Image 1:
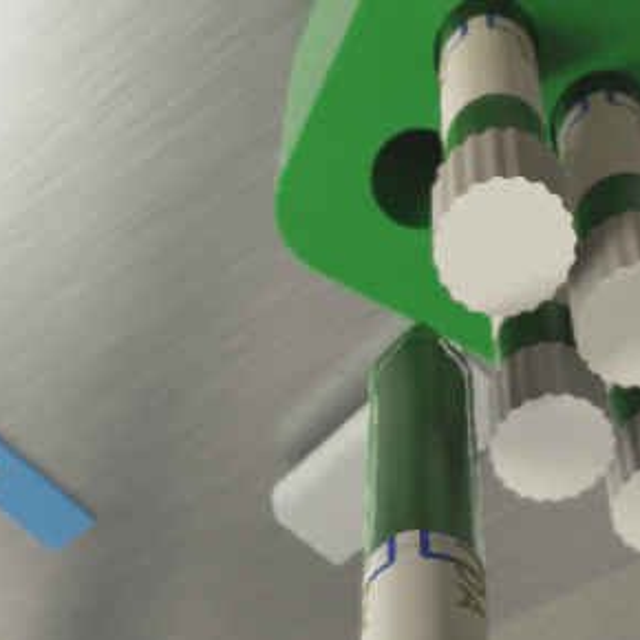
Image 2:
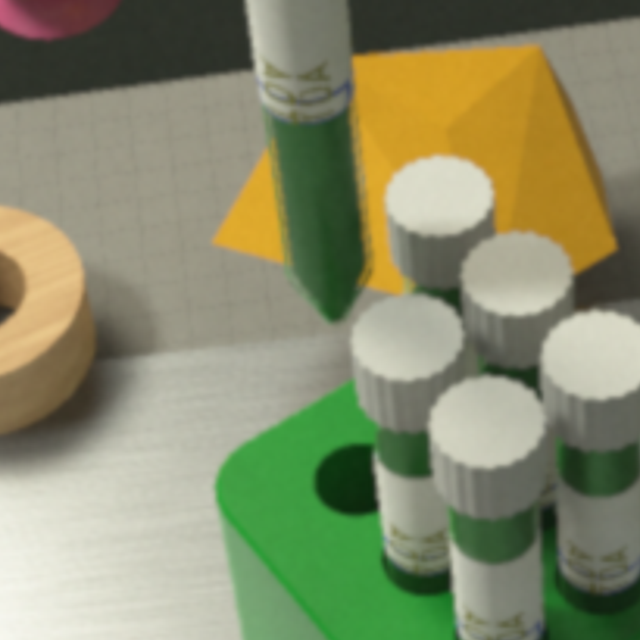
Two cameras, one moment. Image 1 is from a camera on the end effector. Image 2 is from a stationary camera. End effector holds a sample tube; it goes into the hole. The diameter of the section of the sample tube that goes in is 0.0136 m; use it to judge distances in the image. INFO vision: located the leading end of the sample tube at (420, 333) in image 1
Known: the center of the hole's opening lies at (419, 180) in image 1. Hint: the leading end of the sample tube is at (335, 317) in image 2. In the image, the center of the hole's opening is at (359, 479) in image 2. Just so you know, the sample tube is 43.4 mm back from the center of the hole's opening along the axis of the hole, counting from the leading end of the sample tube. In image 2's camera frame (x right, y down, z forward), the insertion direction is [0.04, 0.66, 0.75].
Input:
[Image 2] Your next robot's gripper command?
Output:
It's lined up and straight, so slide it straight in.
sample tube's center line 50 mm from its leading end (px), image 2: (308, 94)
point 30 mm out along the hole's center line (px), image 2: (345, 367)
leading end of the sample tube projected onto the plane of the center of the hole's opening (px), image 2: (356, 482)
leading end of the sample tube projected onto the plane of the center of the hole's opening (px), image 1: (419, 185)
